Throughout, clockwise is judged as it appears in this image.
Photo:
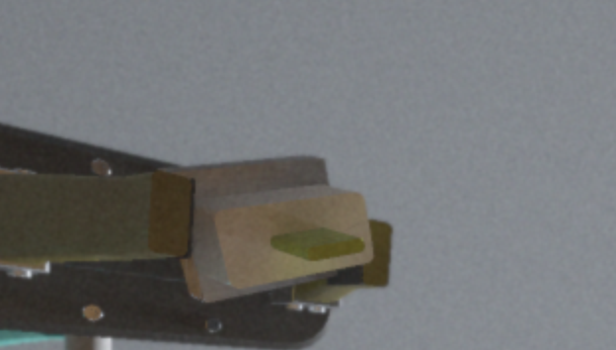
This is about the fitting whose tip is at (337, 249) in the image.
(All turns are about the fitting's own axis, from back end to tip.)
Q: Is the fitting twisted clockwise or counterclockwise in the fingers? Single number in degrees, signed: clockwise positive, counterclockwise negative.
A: -20
